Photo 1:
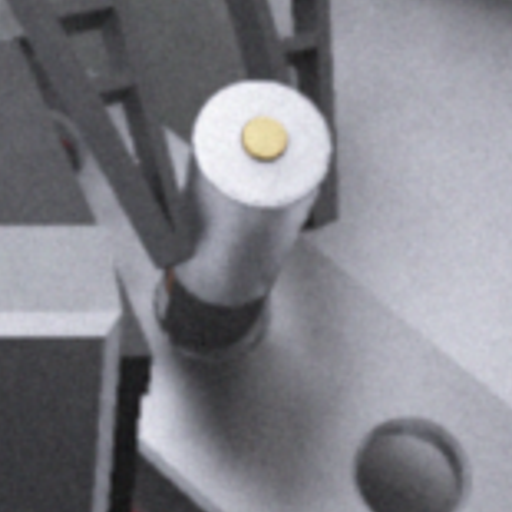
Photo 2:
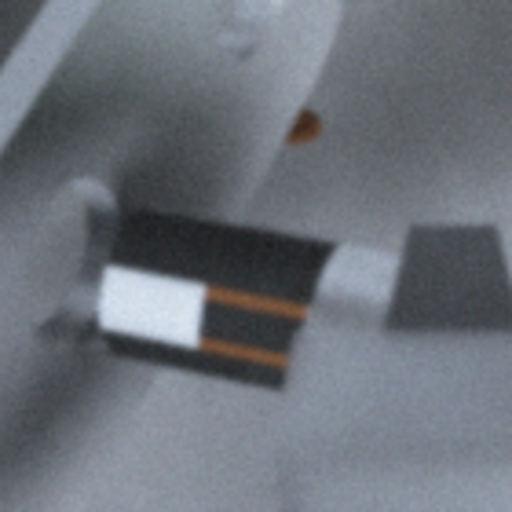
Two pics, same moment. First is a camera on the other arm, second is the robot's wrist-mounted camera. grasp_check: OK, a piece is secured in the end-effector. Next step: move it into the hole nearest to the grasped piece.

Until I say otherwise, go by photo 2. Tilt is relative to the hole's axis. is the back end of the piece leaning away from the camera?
yes
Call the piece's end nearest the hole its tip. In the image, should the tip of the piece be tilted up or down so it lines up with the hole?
up
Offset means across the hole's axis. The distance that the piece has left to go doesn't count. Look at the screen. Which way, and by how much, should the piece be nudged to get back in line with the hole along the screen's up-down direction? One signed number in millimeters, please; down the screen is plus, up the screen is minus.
-0.7 mm
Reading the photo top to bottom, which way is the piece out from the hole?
Toward the bottom
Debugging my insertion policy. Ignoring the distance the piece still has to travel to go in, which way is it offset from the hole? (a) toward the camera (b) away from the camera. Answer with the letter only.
b
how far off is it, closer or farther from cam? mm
farther, 1.7 mm
